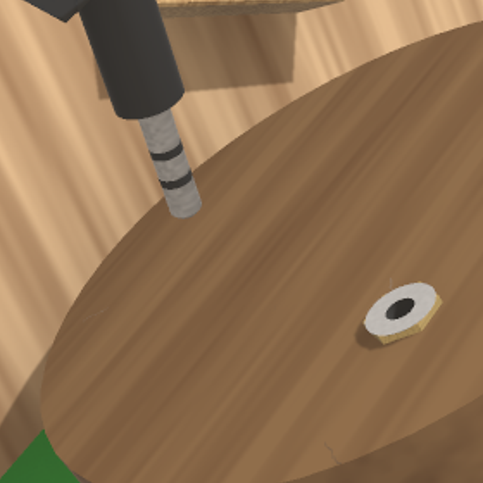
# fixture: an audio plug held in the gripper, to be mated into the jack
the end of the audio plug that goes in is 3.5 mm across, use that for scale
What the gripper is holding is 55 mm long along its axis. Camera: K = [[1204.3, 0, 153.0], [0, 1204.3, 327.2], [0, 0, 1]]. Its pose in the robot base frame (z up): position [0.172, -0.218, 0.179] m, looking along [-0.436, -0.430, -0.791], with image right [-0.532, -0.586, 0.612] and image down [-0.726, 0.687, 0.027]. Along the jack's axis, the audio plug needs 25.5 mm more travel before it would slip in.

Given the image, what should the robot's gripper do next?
Swing the audio plug's rear end 14° left and 9° away from the camera, pivoting on its tip. Shift the audio plug 14.1 mm right and 1.5 mm away from the camera. Then slide it straight in.

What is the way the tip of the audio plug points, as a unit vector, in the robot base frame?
[-0.96, 0.09, -0.27]

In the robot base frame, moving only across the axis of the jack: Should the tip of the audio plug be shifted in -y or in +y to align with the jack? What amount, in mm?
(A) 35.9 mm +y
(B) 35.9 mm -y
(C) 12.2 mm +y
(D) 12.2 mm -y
D

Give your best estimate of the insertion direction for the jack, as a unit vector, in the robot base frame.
[-1.00, 0.00, 0.00]

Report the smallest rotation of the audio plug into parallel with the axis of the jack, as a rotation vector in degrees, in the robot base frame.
[0, 16, 5]
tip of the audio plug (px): (187, 211)
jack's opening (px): (400, 309)
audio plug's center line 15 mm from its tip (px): (146, 91)
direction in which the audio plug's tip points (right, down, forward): [0.29, 0.75, 0.59]
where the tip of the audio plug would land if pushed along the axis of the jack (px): (300, 379)
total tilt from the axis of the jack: 16°
